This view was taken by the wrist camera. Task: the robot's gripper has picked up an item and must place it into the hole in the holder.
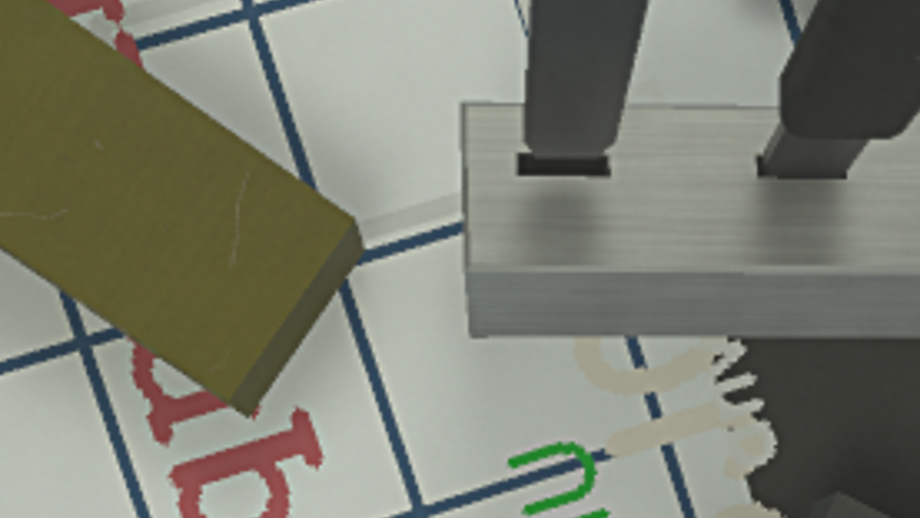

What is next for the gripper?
It's lined up and straight, so push it straight in.
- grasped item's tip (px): (566, 153)
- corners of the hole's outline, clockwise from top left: (516, 152), (609, 153), (610, 177), (516, 176)
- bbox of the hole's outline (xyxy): [516, 152, 610, 177]
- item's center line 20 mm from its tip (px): (574, 100)
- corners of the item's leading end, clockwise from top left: (534, 148), (597, 149), (598, 157), (535, 157)
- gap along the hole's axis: 4.7 mm
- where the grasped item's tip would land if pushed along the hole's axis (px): (564, 164)
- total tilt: 0°
